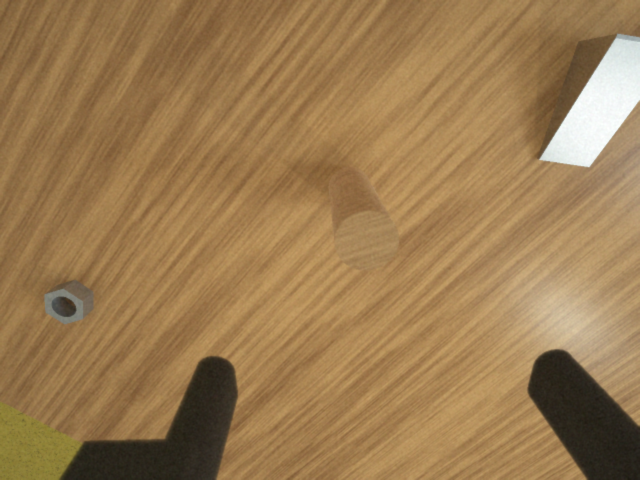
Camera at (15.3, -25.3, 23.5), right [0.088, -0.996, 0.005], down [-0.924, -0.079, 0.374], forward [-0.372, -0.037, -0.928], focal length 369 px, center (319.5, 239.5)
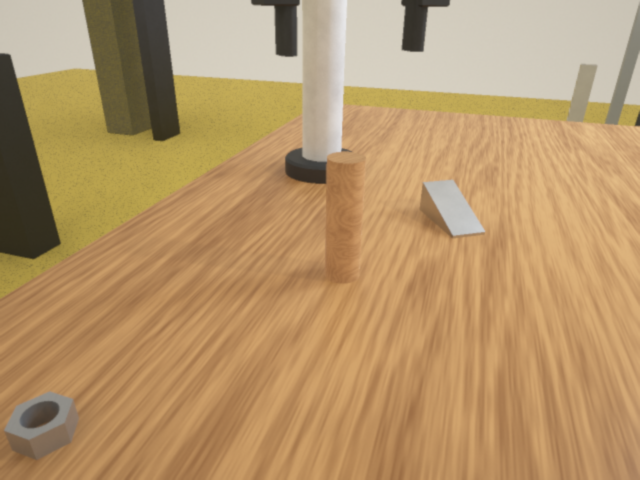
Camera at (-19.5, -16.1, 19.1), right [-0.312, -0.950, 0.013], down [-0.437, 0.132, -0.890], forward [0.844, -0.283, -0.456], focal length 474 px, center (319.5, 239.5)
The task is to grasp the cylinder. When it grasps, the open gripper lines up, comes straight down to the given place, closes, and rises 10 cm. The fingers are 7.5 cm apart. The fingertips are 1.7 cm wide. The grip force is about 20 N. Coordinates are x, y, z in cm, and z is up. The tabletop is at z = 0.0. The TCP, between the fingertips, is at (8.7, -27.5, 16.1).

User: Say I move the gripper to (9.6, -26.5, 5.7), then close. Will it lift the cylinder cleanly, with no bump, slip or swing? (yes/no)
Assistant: yes

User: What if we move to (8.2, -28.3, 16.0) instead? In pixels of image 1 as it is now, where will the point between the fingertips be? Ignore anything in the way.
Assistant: (407, 393)

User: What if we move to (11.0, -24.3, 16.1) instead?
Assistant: (257, 291)

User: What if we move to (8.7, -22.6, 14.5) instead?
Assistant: (208, 328)

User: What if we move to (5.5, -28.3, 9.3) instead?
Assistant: (364, 327)

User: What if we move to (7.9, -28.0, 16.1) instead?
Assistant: (396, 403)

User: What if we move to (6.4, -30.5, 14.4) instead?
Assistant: (454, 402)
